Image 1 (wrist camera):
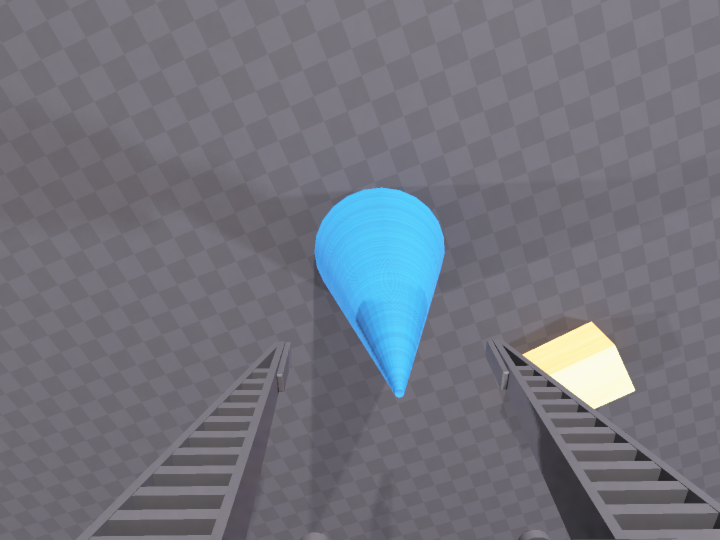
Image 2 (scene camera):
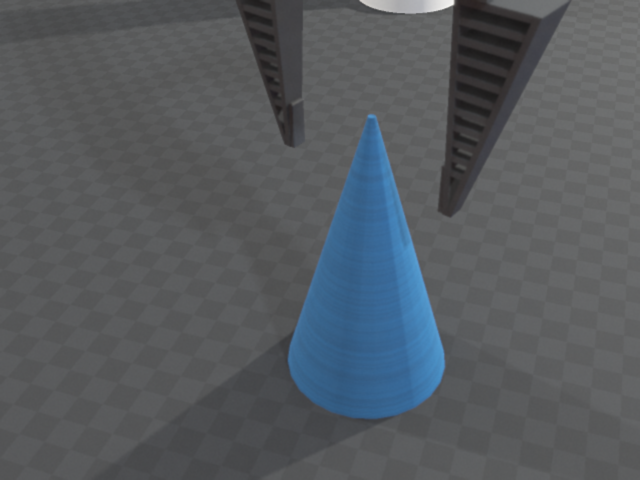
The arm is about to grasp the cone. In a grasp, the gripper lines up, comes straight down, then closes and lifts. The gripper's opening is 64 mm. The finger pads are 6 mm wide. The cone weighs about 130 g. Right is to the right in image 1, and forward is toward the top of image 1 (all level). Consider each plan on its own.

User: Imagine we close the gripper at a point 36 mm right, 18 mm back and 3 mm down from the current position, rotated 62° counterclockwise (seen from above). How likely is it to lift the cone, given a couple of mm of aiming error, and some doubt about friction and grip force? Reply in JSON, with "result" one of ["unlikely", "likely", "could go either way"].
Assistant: {"result": "unlikely"}

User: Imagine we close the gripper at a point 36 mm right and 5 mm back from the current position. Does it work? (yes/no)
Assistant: no

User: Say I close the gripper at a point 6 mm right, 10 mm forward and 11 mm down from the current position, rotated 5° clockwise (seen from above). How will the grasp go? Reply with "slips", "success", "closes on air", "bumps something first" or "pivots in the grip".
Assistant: slips

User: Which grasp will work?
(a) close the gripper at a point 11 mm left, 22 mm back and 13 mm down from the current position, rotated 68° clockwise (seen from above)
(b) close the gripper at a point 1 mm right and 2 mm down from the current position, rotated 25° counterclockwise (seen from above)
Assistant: (b)

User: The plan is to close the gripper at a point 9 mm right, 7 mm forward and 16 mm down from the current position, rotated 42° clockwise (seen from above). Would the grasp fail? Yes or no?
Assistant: Yes

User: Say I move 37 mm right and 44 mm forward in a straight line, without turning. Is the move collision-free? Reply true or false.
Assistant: true

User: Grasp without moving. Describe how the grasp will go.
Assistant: It's held firmly, and lifts cleanly.

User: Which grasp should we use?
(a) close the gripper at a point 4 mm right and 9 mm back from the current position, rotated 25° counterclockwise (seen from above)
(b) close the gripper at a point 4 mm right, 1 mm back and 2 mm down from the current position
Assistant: (b)

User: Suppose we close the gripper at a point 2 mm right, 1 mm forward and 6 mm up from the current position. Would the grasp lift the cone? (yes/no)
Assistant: yes

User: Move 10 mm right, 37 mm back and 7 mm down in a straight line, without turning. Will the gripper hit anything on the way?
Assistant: No.

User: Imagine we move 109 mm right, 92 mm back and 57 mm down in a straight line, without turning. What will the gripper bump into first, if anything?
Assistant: Nothing
